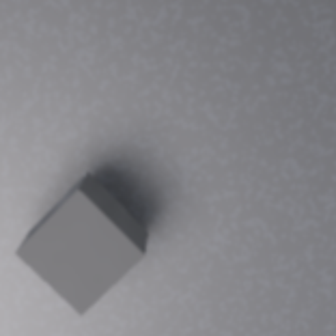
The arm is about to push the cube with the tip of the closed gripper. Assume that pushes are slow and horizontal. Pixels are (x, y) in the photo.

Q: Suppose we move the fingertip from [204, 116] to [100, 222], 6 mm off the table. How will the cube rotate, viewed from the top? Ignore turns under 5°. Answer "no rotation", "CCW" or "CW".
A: no rotation
